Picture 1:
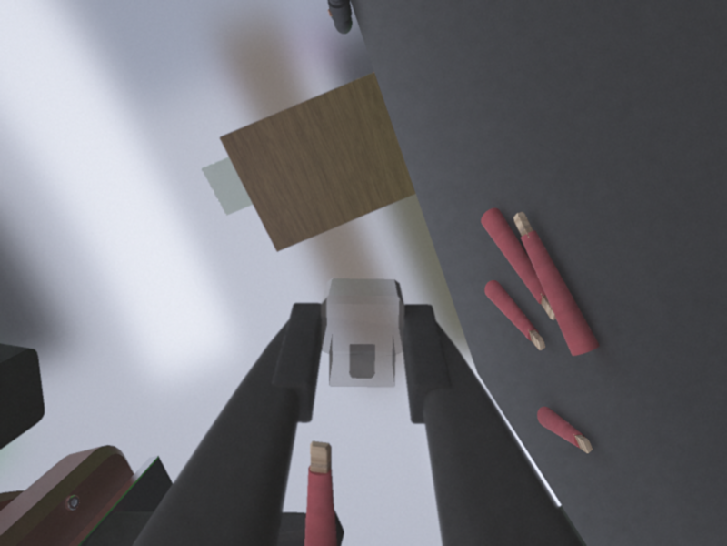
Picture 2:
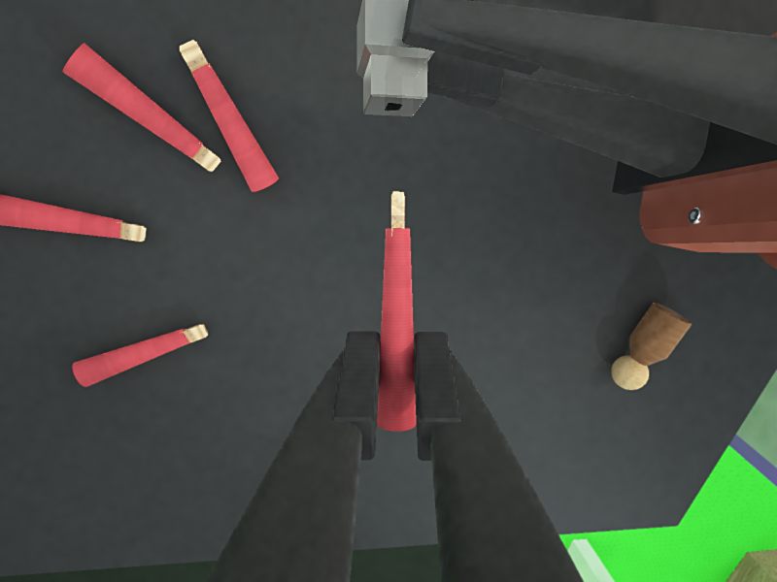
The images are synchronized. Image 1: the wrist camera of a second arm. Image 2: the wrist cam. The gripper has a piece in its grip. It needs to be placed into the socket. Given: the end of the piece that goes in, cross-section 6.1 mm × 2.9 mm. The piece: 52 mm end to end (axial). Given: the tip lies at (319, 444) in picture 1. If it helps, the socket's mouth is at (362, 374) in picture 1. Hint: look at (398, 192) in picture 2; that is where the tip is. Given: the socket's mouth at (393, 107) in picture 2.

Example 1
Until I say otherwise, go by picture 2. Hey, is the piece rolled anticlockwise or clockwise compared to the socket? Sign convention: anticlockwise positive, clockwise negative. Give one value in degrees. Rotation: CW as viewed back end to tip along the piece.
+10
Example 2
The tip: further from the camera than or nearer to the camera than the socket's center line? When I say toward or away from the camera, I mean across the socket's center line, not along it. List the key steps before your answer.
Picture 2: tip at (398, 192), socket at (393, 107)
Picture 1: tip at (319, 444), socket at (362, 374)
Let g be the gap along the axis, d the offset away from picture 2's camera, and s the offset to the right in picture 2
s ≈ 1.2 mm
In picture 2 it looks 17.9 mm out along the axis: 0.96 g + 0.27 d = 17.9
In picture 1 it looks -11.3 mm across the axis (right is positive): 0.99 d - 0.17 s = -11.3
Solving: g = 21.8 mm, d = -11.2 mm
Answer: Nearer
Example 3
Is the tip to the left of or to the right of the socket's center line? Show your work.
Tip at (398, 192), socket at (393, 107)
Gap along the axis ≈ 21.7 mm
Pushed straight in, it lands at (398, 92)
Its miss has a component of 5.2 px to the right
Scale that way ≈ 4.37 px/mm
Offset = 5.2 / 4.37 = 1.2 mm
Answer: Right
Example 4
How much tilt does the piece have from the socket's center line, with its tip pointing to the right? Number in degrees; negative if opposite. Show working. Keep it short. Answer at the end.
Tip at (398, 192)
50 mm back along its center line: (396, 414)
If it were straight, that would be at (396, 414)
The difference has a component of 0.3 px to the right
At about 4.4 px/mm, that's 0.3 / 4.4 = 0.1 mm
Its back end leans asin(0.1 / 50) = 0° that way
Answer: 0
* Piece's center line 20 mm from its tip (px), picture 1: (320, 504)
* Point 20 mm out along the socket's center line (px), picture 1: (361, 441)
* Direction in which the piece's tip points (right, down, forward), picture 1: [0.02, -0.96, -0.28]
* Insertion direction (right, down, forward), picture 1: [0.01, -0.96, -0.28]
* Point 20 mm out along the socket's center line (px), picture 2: (392, 191)
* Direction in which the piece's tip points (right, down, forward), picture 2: [0.01, -1.00, -0.06]
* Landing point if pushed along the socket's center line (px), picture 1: (318, 373)
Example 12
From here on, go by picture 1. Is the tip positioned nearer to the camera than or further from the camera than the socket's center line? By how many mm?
Further, 1.3 mm
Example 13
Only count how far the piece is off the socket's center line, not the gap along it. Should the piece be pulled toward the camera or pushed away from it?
pulled
